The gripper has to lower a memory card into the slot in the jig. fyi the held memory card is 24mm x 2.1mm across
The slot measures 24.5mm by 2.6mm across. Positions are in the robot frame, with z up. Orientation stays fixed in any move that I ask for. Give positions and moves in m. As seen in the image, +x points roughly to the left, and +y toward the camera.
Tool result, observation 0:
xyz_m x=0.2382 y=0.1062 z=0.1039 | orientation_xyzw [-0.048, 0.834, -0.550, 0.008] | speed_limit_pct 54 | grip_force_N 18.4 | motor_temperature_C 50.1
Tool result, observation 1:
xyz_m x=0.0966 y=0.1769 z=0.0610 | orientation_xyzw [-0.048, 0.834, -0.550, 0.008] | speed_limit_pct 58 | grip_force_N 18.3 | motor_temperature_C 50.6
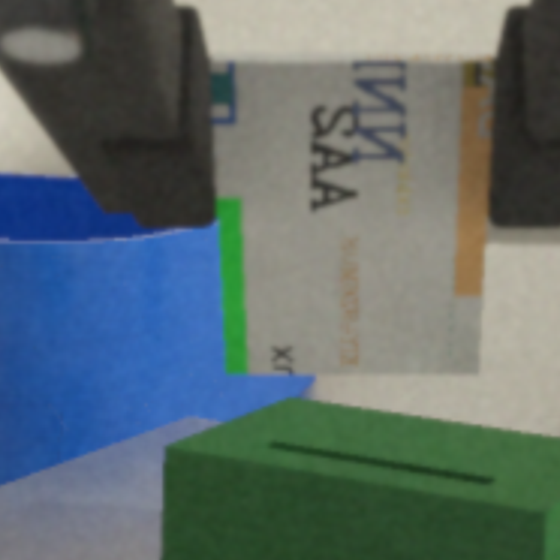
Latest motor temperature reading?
50.6 C
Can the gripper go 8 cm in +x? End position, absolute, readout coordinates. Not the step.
x=0.1766 y=0.1769 z=0.0610
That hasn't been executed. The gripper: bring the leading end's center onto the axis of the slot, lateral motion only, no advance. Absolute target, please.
x=0.0943 y=0.1733 z=0.0610
